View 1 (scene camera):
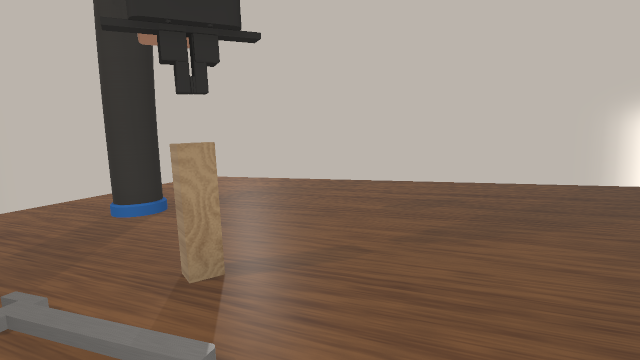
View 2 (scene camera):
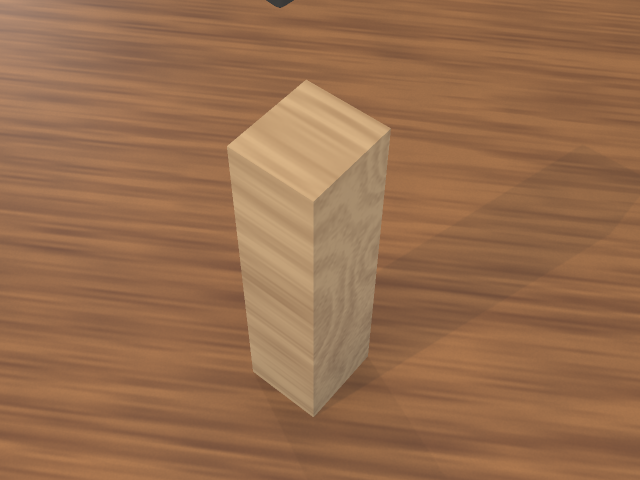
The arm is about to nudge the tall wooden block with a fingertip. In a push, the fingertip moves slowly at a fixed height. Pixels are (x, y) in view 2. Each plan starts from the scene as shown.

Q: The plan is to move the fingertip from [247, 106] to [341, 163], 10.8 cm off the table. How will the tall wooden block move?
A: It starts to tip over.

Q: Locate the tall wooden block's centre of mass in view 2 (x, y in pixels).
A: [310, 270]

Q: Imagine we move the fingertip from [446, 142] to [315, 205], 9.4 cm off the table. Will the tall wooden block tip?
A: Yes.
